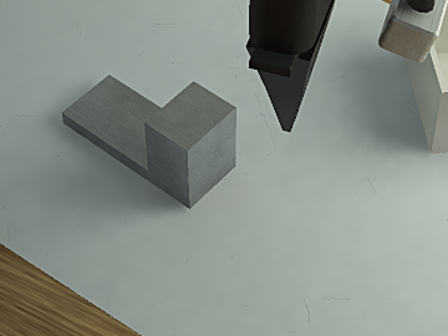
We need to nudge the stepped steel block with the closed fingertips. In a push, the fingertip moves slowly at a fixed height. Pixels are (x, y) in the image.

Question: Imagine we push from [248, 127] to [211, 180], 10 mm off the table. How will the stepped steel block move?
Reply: It slides, and turns clockwise by about 40° (seen from above).
